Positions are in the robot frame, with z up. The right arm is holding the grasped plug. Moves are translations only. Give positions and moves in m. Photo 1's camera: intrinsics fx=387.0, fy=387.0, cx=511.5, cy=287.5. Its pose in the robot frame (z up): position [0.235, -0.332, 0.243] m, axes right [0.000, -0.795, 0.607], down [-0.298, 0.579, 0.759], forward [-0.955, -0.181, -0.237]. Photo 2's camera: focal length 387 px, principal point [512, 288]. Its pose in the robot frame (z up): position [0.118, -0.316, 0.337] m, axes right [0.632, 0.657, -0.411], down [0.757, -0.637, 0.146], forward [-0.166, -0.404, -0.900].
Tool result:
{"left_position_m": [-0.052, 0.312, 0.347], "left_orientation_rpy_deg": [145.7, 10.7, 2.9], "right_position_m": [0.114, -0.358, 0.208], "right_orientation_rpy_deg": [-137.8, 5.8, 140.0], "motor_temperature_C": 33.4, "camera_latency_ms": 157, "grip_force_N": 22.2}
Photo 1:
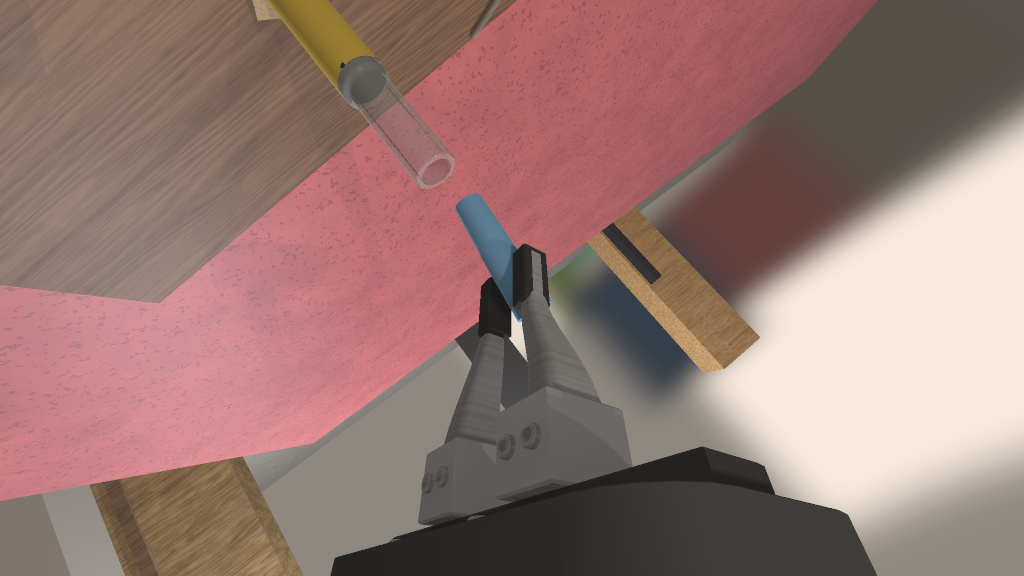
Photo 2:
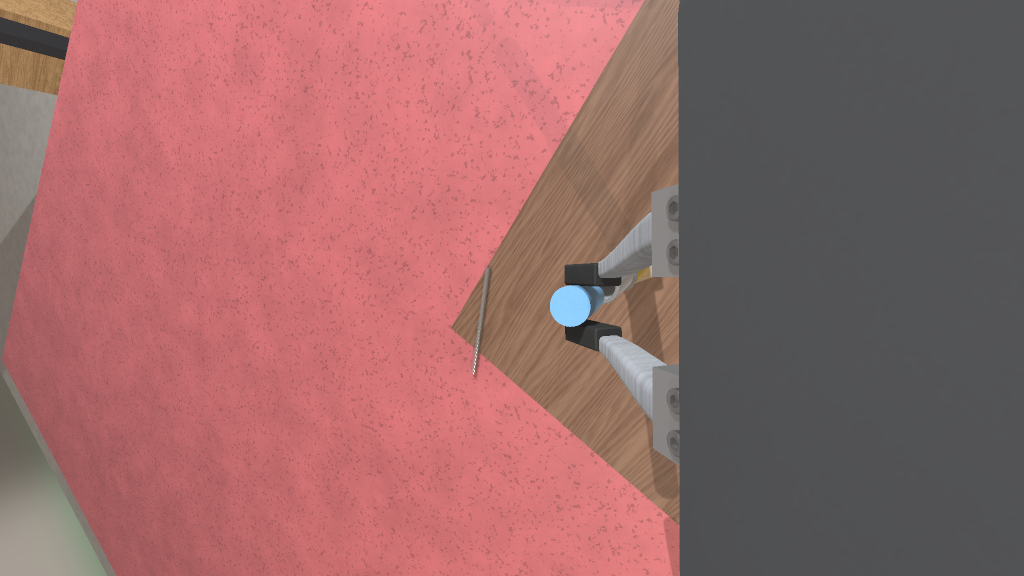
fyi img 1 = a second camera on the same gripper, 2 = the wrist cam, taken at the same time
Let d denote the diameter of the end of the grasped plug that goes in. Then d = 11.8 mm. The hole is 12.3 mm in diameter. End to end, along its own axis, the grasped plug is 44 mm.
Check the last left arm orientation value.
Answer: [145.7, 10.7, 2.9]
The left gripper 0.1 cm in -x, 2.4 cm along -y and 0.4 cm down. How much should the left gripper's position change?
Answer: [-0.001, -0.024, -0.004]
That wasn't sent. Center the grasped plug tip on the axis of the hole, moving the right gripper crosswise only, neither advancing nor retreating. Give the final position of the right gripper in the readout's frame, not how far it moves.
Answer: [0.113, -0.357, 0.208]
